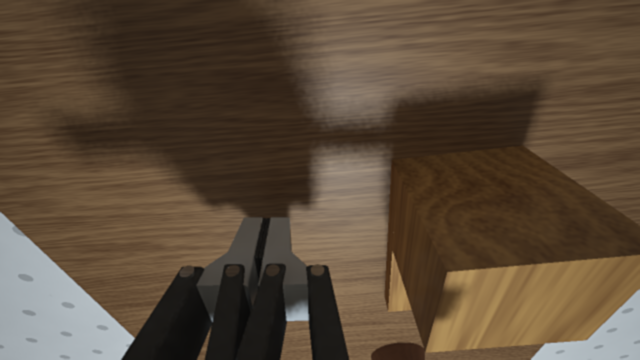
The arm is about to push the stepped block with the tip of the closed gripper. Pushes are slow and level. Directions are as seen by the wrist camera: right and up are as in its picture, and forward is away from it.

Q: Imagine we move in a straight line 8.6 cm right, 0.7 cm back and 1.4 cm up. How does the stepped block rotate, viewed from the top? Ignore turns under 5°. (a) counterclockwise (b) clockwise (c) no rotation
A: b
